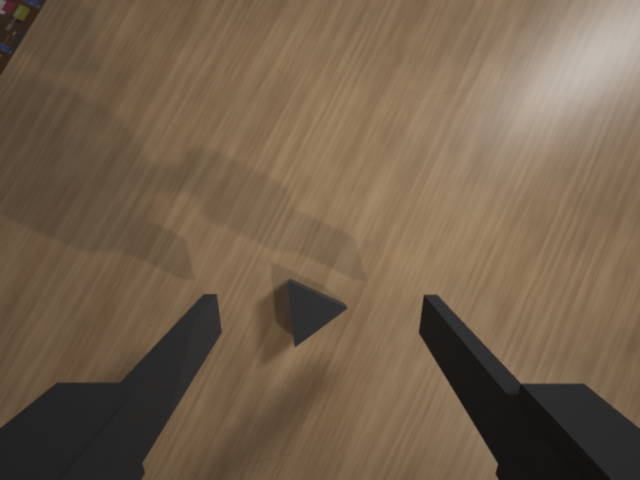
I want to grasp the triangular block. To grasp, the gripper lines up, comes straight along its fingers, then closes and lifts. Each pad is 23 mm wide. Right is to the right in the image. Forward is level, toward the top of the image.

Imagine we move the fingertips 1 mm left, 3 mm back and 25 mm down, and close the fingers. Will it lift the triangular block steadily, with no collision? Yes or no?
Yes

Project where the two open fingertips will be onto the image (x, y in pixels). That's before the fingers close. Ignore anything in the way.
(234, 308) and (401, 309)

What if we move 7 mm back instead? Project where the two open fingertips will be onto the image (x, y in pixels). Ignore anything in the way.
(219, 327) and (420, 327)
